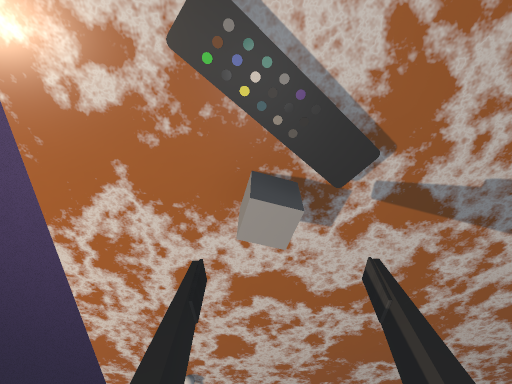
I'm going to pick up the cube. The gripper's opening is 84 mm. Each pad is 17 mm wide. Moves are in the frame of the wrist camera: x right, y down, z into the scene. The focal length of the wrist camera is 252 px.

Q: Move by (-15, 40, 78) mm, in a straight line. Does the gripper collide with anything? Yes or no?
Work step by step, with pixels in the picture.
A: Path of the gripper's tip: (284, 268) to (255, 288)
Height above the table: 117 mm to 74 mm
Nothing is in the way.
Answer: No

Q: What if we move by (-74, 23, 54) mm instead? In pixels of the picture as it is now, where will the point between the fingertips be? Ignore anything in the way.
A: (176, 277)

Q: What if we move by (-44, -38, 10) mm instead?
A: (205, 195)

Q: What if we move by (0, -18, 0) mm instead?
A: (284, 235)

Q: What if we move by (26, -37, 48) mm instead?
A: (312, 196)

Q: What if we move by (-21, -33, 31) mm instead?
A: (246, 203)

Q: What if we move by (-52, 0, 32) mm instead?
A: (199, 253)

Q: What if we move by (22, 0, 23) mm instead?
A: (315, 257)
